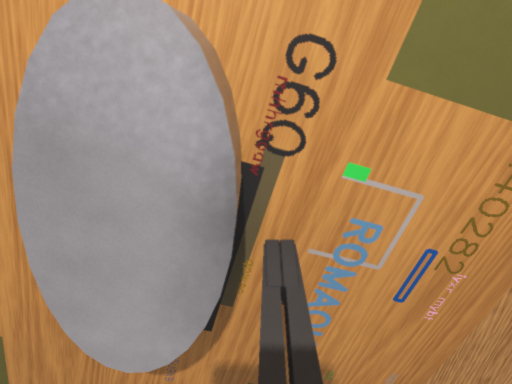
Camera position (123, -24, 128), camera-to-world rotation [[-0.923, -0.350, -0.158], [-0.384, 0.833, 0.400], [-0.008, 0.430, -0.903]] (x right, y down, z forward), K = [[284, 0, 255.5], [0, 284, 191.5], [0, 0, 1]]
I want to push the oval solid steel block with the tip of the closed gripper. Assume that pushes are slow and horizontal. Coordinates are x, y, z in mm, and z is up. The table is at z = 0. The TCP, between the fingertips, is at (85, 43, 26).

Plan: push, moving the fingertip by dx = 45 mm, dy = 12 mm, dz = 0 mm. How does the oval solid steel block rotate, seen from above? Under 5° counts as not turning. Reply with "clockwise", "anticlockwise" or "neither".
neither
